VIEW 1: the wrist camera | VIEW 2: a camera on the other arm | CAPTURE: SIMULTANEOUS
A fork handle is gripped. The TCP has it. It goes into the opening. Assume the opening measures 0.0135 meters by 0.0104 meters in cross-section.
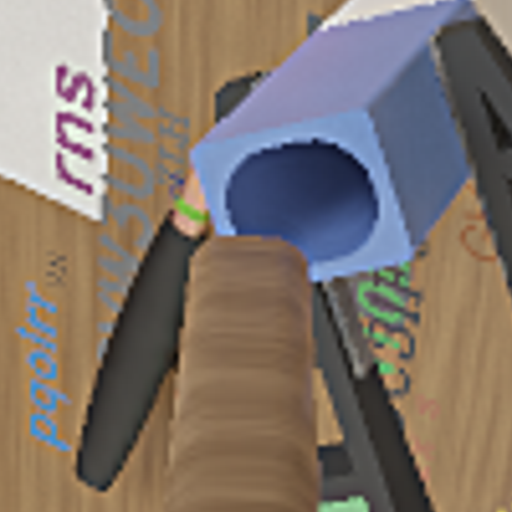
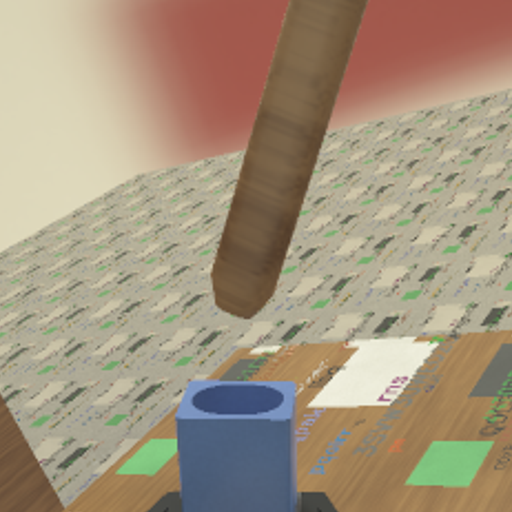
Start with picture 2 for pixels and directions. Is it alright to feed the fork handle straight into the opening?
No. Tilt the fork handle's back end 18° left and 3° farther from the camera, pivoting on its leading end. Turn it 21° counterclockwise, as seen from its back end. Then guide it straight in.
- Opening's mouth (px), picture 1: (301, 204)
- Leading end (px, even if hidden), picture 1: (250, 261)
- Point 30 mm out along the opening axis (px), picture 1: (183, 338)
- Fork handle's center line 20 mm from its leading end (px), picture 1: (248, 339)
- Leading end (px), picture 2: (234, 310)
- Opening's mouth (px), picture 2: (237, 399)
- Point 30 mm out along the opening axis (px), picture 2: (229, 194)
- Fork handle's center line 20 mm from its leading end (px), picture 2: (275, 174)
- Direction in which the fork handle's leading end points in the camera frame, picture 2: [-0.32, 0.87, 0.39]
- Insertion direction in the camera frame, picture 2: [-0.01, 0.92, 0.40]
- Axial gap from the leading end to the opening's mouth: 14 mm
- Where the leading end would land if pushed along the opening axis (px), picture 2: (237, 399)
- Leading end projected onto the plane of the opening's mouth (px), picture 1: (301, 204)
